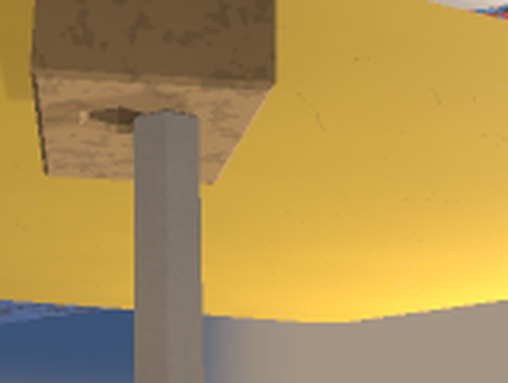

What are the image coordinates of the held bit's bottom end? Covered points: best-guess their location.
(166, 119)

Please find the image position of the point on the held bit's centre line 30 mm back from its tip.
(168, 343)

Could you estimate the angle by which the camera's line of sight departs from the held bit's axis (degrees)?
70°

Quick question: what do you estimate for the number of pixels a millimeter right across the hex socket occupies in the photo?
6.8

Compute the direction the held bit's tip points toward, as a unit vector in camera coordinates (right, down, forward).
[-0.01, -0.96, 0.28]

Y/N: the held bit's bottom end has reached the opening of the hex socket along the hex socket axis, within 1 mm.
No

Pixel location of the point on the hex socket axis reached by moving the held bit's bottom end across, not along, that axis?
(117, 140)

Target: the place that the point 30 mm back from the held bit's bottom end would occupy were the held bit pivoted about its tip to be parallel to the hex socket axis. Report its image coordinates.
(160, 344)

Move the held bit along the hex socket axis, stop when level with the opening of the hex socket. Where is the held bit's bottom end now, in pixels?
(167, 100)

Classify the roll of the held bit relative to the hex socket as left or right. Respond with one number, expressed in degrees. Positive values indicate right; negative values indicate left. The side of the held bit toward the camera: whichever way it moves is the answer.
-6

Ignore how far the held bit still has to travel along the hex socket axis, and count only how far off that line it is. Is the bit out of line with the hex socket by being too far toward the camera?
Yes

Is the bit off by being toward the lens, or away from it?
Toward the lens, 10.4 mm.

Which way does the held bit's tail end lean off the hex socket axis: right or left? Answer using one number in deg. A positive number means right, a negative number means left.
2
